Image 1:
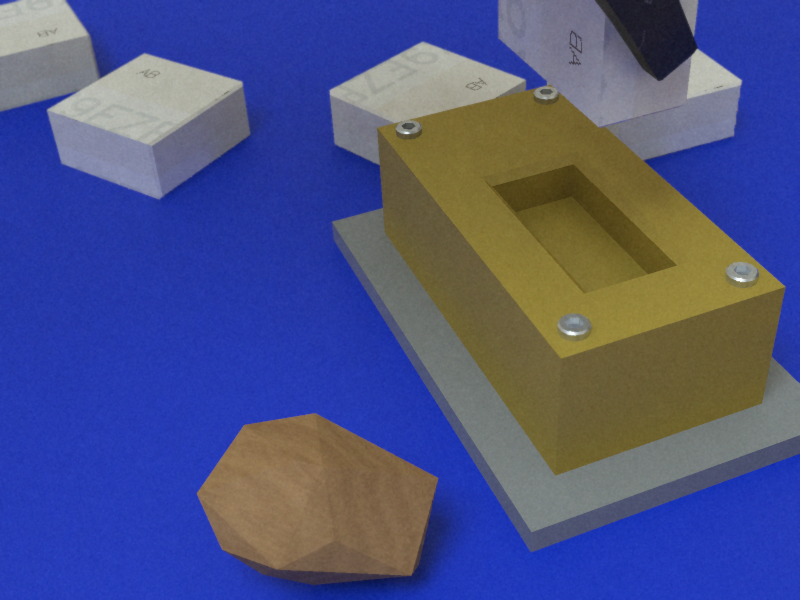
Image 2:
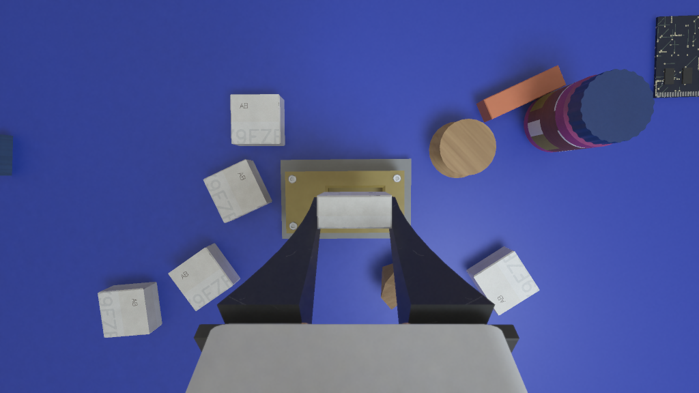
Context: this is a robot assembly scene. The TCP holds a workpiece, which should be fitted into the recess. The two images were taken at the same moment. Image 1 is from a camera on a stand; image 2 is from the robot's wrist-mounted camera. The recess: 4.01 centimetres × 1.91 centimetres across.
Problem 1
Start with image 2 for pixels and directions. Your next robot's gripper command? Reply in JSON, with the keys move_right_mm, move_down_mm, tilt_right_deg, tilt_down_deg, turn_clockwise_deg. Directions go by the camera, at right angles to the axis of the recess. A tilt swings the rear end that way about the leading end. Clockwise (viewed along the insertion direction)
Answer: {"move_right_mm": 0.5, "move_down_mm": -0.1, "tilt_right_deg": 0, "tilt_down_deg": 0, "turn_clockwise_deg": 0}
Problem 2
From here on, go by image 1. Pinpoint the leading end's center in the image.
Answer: [586, 72]
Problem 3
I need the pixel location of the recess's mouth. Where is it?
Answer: [580, 216]
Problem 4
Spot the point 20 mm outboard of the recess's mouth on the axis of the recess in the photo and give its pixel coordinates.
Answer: [585, 127]
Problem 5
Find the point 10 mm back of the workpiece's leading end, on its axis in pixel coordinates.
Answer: [589, 21]
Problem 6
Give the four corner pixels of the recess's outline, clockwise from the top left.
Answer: [492, 179], [573, 157], [678, 258], [587, 285]
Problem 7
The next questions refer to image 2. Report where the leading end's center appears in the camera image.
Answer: [354, 205]
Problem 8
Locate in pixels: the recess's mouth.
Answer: [355, 201]
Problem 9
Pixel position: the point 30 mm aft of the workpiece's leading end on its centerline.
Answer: [354, 210]
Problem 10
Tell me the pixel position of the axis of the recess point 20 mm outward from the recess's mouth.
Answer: [355, 203]
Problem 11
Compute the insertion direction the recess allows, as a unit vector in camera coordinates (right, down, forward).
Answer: [0.02, -0.06, 1.00]
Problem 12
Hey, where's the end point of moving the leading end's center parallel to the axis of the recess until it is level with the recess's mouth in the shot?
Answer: [354, 201]
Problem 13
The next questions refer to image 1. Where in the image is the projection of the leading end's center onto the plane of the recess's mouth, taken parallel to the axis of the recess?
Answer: [578, 215]
